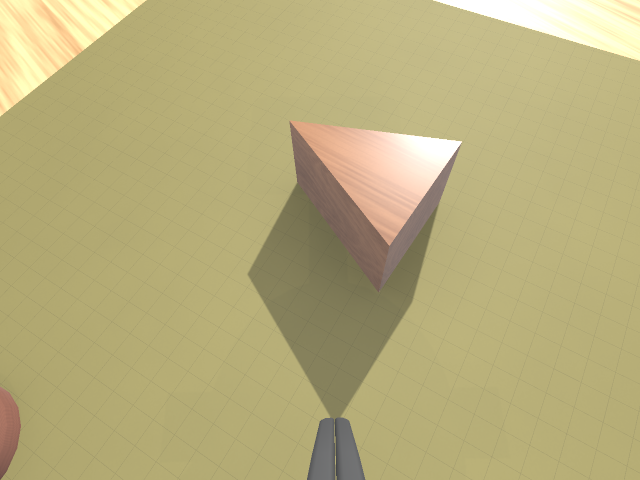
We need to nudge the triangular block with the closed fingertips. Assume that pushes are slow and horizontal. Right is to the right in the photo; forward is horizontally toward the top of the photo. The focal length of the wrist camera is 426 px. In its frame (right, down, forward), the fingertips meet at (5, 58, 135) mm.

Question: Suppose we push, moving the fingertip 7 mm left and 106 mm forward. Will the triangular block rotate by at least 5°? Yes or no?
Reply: Yes
